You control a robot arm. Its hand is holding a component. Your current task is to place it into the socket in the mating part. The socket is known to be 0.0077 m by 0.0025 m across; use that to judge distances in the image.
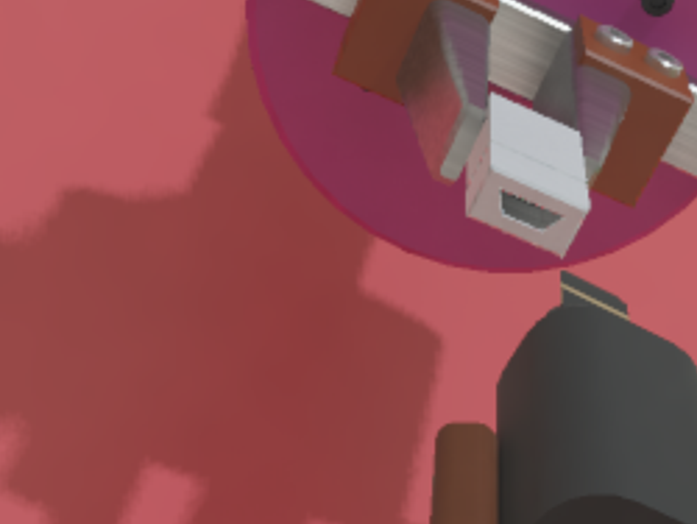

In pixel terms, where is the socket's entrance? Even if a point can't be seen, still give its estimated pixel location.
[527, 213]

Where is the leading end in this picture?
[586, 290]

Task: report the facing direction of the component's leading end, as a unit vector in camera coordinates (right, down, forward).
[0.01, -0.55, 0.83]

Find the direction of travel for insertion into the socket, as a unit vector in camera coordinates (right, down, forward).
[0.01, -0.55, 0.83]

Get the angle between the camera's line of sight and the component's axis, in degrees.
27

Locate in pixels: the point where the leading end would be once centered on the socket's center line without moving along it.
[531, 310]

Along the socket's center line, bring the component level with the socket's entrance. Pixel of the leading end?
[575, 195]

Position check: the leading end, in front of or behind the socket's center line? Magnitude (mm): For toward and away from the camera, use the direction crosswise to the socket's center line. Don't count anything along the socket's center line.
1.6 mm in front

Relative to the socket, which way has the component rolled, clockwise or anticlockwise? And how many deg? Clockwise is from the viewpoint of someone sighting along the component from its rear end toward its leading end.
4 degrees clockwise

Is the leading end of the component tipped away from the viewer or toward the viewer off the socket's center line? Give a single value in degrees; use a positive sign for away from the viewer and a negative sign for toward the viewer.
0
